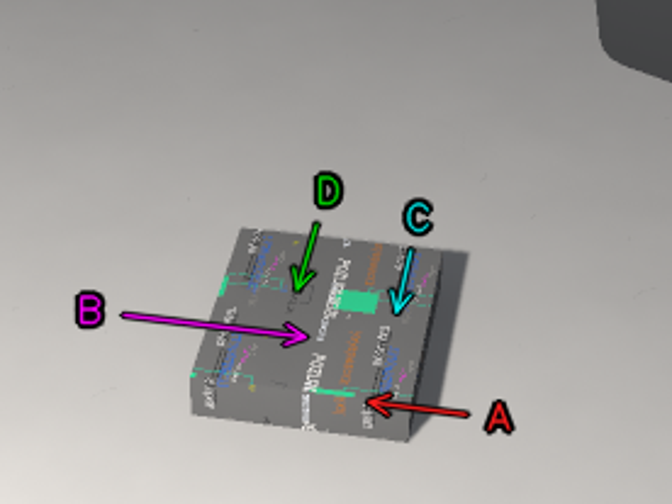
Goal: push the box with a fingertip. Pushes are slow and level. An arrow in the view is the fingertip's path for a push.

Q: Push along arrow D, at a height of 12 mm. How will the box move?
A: It slides, and turns counterclockwise by about 10° (seen from above).
